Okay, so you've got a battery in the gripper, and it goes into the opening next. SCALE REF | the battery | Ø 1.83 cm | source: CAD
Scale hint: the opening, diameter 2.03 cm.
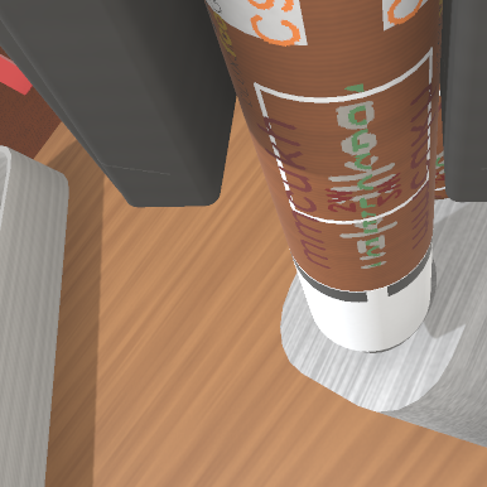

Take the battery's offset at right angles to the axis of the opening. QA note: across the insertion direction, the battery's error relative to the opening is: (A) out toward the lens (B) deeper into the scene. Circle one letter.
A

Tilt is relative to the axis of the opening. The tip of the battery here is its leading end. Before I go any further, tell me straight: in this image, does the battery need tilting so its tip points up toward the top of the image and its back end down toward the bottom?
Yes

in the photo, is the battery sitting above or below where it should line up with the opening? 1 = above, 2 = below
2

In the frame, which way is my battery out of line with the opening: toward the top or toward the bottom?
bottom

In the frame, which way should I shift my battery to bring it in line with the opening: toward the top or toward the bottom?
top

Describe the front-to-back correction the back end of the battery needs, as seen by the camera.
Leaning away from the camera

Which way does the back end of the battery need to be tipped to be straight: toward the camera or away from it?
The back end needs to be tipped away from the camera.
